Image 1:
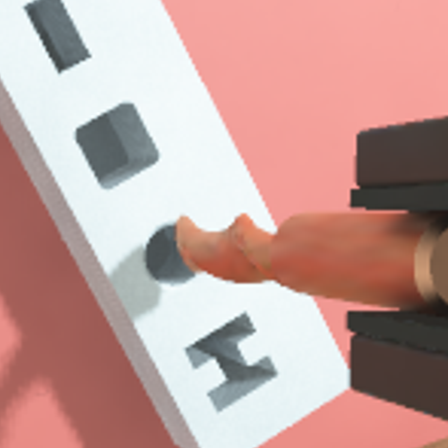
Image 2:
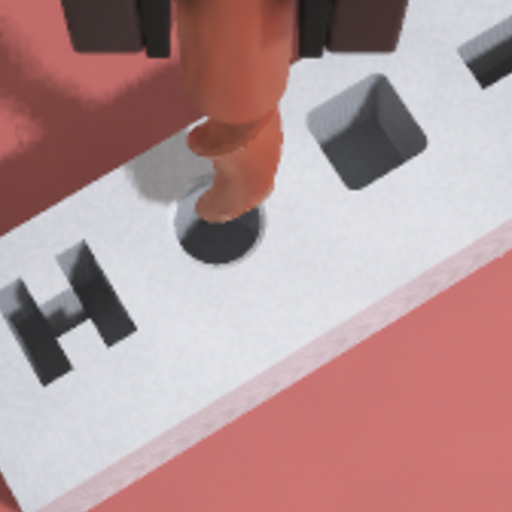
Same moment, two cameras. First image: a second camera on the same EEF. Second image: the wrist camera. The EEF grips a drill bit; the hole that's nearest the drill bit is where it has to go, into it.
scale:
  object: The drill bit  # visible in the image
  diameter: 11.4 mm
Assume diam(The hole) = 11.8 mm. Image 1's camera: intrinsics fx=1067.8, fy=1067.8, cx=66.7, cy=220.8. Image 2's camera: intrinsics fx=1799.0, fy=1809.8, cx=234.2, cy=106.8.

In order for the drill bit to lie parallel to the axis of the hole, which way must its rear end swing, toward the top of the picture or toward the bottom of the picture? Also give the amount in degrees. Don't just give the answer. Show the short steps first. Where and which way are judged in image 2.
Leading end at (234, 196)
50 mm back along its center line: (234, 68)
If it were straight, that would be at (218, 69)
The difference has a component of 0.8 px toward the top of the picture
At about 9.11 px/mm, that's 0.8 / 9.11 = 0.1 mm
Its rear end leans asin(0.1 / 50) = 0° that way
=> 0°

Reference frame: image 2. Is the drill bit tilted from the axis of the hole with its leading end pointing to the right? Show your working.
Leading end at (234, 196)
50 mm back along its center line: (234, 68)
If it were straight, that would be at (218, 69)
The difference has a component of 16.7 px to the right
At about 9.59 px/mm, that's 16.7 / 9.59 = 1.7 mm
Its rear end leans asin(1.7 / 50) = 2° that way, so its leading end points to the left
=> No

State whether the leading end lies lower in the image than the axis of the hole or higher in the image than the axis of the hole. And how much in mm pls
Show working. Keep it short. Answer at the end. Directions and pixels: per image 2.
Leading end at (234, 196), hole at (217, 220)
Gap along the axis ≈ 10.2 mm
Pushed straight in, it lands at (237, 216)
Its miss has a component of 4.2 px toward the top of the picture
Scale that way ≈ 7.17 px/mm
Offset = 4.2 / 7.17 = 0.6 mm
=> Higher, 0.6 mm
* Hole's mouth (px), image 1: (175, 255)
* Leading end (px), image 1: (190, 244)
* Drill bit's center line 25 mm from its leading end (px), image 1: (242, 248)
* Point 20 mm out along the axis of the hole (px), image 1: (212, 263)
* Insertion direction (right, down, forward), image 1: [-0.22, -0.04, 0.98]
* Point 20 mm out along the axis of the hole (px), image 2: (209, 180)
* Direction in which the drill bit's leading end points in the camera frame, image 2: [0.00, 0.31, 0.95]
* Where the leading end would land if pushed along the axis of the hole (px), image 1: (173, 241)
